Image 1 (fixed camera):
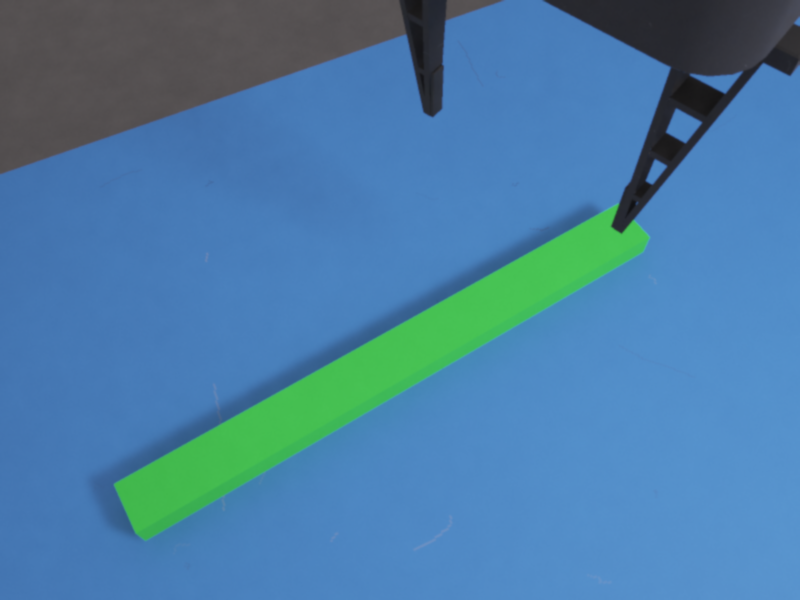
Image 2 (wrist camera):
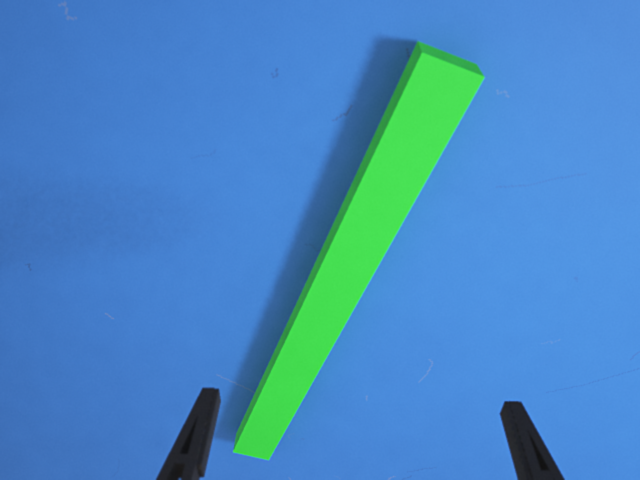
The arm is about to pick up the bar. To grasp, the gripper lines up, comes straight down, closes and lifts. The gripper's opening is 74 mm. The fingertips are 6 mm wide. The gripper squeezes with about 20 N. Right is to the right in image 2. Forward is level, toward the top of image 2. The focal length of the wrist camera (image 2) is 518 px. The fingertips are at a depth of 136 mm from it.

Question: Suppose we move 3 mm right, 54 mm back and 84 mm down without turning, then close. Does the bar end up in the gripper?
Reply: Yes

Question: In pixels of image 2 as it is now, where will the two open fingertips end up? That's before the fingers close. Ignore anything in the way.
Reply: (276, 311) and (439, 318)

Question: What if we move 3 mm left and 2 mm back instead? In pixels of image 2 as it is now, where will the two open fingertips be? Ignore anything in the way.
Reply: (211, 398) and (490, 410)

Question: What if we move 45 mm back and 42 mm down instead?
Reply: (254, 375) and (449, 383)

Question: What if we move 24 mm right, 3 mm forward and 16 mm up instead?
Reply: (306, 447) and (623, 462)

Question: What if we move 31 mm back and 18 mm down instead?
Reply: (241, 406) and (468, 416)

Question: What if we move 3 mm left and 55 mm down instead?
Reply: (241, 260) and (454, 269)

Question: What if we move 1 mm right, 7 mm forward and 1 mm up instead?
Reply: (220, 380) and (512, 393)
